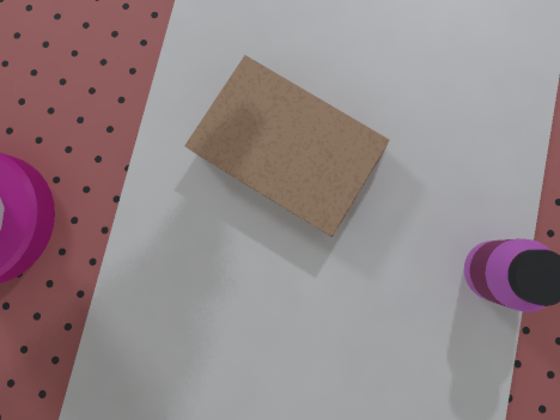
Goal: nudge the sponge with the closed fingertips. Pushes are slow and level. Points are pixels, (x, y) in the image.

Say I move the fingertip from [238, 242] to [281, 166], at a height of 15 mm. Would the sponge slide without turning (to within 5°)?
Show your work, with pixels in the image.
In the image, it goes mostly up.
The center of mass is at [289, 147].
The push's line passes through the center of mass.
Pushing up, through the center of mass, slides it with almost no turn.
Answer: Yes.
